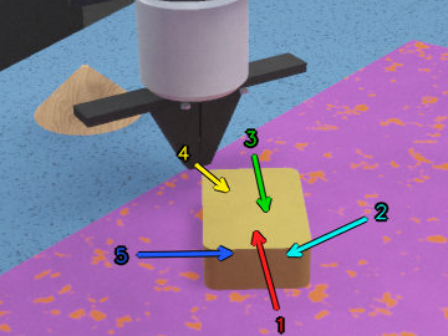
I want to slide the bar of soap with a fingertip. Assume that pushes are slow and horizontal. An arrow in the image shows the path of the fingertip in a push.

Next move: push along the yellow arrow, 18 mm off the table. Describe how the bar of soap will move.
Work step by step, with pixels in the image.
The push goes from [196, 165] to [226, 189].
In the image, it goes mostly right.
The center of mass is at [253, 225]. Projected to the push's height, it's at [253, 214].
The push's line passes through the center of mass.
Pushing right, through the center of mass, slides it with almost no turn.
Answer: It slides along with almost no turn.
